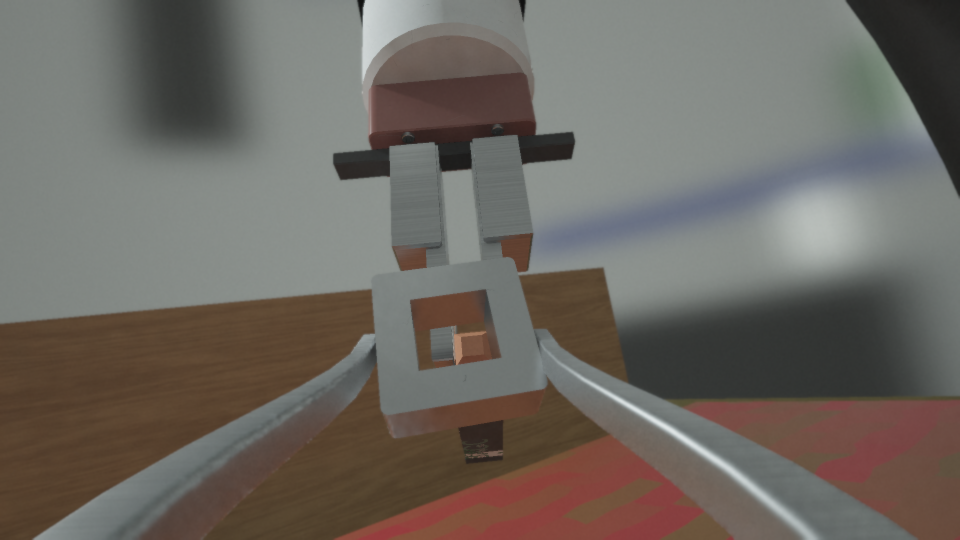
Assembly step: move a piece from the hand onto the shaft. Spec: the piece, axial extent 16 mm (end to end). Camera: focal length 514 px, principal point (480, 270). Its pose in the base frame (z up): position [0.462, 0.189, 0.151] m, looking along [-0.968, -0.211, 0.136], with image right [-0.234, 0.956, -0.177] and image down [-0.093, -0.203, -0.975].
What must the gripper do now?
Tilt the piece's back end 4 degrees left and 2 degrees closer to the camera, pivoting on its leading end. Turn it 5 degrees clockwise, as seen from its back end. Move the piece 5.0 mm right and 8.0 mm farther from the camera. Then slide it straight on.
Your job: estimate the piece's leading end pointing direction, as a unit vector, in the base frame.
[-0.84, -0.31, -0.45]
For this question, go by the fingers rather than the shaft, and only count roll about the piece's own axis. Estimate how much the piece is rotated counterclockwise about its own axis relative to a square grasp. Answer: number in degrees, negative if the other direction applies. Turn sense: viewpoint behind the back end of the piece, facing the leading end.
+8
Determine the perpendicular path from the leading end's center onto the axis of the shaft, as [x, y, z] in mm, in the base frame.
[-4.7, 4.1, 7.1]
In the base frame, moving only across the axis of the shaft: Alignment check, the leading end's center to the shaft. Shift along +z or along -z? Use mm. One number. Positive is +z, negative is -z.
+7.1
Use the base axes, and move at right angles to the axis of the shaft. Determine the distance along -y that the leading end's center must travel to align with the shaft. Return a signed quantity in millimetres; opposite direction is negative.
-4.1
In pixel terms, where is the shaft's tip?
(472, 345)
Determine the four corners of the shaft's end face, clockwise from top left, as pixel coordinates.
(460, 336), (482, 334), (484, 354), (462, 356)
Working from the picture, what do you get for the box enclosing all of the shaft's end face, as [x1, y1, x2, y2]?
[460, 334, 484, 356]
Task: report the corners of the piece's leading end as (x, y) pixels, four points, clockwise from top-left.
(379, 308), (508, 290), (540, 413), (390, 439)
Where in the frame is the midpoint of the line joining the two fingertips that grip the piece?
(456, 341)
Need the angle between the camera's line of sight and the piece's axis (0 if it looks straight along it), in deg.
26 degrees
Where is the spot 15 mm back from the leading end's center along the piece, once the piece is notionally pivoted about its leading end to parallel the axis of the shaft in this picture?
(450, 331)
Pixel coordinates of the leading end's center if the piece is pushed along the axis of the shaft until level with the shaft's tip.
(458, 374)
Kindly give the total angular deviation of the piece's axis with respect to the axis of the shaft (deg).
4 degrees
